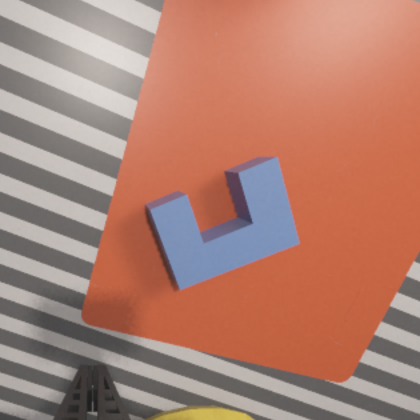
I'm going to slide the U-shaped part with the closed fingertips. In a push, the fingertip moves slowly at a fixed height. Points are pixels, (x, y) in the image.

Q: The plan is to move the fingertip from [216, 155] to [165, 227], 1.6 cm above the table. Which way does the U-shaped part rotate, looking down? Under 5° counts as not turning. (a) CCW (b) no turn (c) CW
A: a
